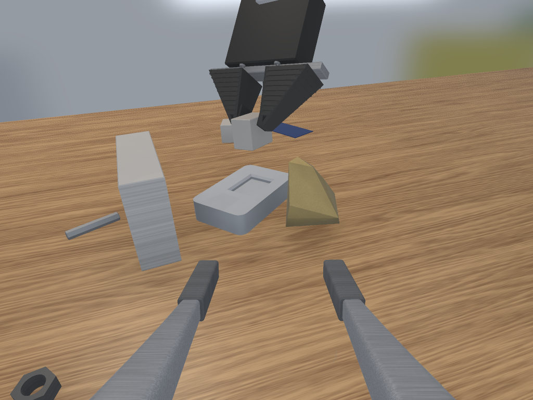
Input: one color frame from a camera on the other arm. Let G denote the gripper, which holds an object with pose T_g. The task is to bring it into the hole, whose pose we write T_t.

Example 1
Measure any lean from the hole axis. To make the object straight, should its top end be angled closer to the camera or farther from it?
It should be angled closer to the camera.
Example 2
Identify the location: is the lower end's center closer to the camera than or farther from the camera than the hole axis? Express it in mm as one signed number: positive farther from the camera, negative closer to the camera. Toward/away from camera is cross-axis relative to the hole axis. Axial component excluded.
-2
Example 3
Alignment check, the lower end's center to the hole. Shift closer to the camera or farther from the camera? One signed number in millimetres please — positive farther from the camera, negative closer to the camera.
+2
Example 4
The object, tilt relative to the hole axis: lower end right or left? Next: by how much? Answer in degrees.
right, 2 deg
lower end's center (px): [253, 145]
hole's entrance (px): [251, 184]
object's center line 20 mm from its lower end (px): [251, 121]
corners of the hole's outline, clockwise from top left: [230, 189], [251, 174], [271, 179], [251, 195]
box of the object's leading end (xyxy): [235, 140, 271, 150]
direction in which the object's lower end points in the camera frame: [0.08, 0.91, 0.40]
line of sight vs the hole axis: 63 deg
